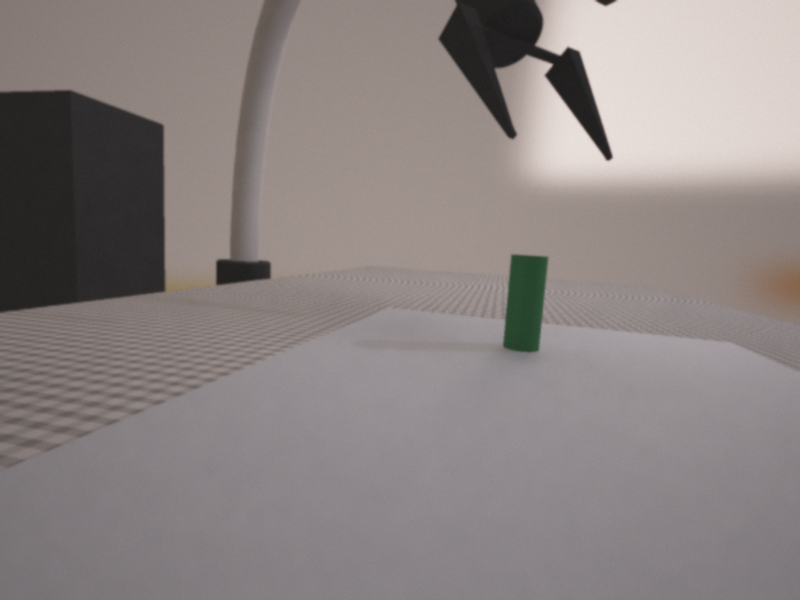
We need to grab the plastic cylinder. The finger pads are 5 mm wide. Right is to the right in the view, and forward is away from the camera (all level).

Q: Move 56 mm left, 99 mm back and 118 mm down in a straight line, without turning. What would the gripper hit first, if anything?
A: Nothing
